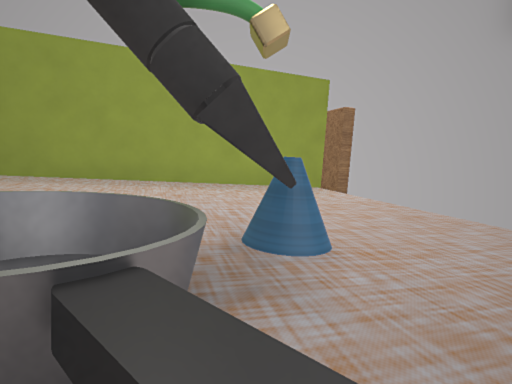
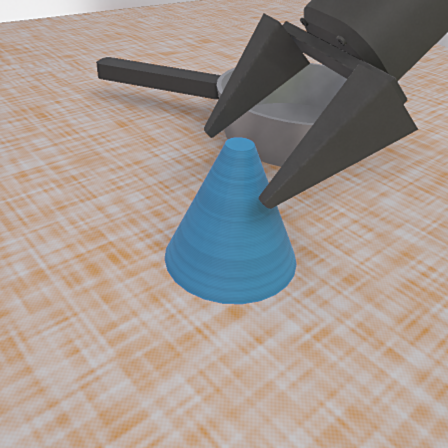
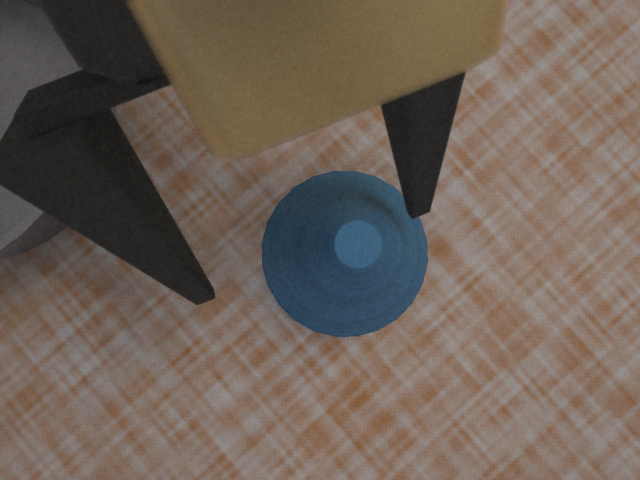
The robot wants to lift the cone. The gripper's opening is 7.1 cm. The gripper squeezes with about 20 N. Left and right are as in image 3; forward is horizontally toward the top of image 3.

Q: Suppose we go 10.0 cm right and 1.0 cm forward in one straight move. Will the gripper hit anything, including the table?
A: Yes.
